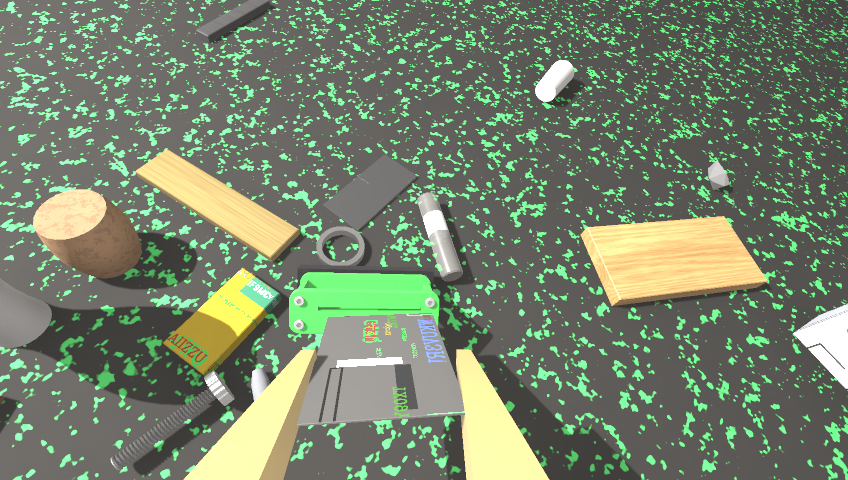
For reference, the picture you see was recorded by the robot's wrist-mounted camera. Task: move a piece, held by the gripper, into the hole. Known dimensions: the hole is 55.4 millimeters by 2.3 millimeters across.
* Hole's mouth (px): [370, 309]
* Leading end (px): [380, 315]
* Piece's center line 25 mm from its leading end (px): [381, 336]
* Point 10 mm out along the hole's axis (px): [370, 315]
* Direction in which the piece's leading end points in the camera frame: [-0.12, -0.20, 0.97]
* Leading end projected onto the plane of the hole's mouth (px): [380, 309]

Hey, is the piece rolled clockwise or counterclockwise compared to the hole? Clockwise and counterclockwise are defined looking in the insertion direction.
Counterclockwise

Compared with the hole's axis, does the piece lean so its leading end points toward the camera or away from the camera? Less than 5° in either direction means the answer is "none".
none

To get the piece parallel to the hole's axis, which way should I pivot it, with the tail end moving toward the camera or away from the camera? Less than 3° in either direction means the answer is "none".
none
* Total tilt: 2°
